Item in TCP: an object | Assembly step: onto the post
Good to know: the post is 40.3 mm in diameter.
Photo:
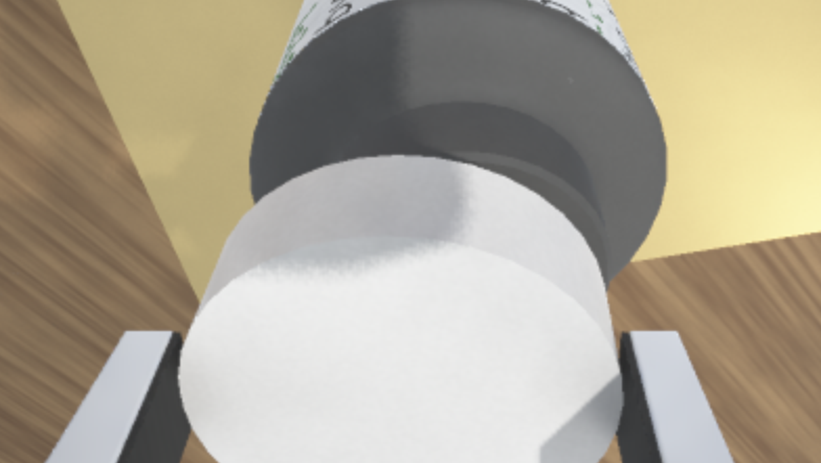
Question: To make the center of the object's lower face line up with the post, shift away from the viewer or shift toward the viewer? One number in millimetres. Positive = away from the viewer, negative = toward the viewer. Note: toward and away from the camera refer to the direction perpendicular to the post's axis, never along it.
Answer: 4.0
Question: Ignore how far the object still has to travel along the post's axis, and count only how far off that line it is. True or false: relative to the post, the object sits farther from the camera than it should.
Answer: False
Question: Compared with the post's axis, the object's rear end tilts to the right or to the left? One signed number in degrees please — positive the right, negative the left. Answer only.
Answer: -2
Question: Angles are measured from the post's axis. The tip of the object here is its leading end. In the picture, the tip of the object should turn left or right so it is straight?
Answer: left
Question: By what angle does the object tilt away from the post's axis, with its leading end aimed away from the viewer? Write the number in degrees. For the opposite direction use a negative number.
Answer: -1
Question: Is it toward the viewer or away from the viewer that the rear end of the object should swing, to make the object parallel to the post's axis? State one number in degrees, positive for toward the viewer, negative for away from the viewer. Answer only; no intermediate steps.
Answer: 1
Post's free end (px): (461, 278)
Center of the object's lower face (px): (409, 309)
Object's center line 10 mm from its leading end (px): (402, 387)
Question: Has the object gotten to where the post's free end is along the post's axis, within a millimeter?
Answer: No
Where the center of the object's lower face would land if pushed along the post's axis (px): (412, 255)
